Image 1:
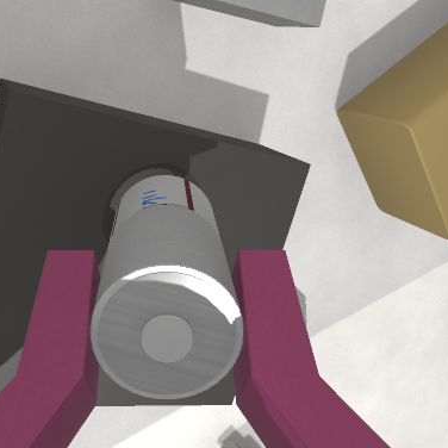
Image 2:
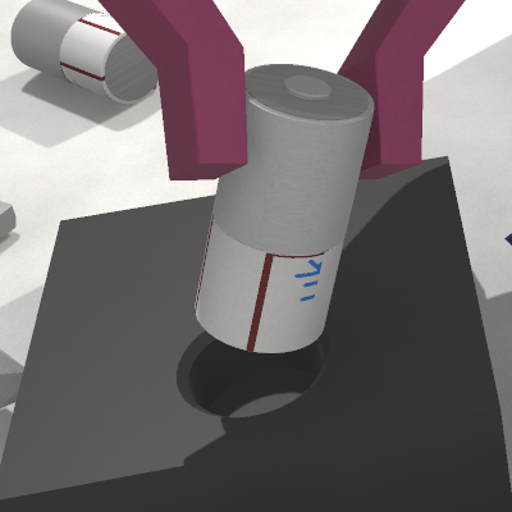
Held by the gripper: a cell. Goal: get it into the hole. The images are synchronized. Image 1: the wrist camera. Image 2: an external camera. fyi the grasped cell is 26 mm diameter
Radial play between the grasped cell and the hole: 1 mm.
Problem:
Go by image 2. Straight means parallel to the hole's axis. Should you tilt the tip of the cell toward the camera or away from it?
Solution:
away

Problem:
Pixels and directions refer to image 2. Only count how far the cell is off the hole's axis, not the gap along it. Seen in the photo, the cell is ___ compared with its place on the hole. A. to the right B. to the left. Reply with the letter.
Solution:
A

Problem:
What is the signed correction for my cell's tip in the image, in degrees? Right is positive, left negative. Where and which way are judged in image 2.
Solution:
21°

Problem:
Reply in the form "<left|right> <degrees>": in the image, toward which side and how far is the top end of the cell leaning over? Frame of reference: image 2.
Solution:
right 21

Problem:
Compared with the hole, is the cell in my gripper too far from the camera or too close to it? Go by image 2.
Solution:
It's too close to the camera.
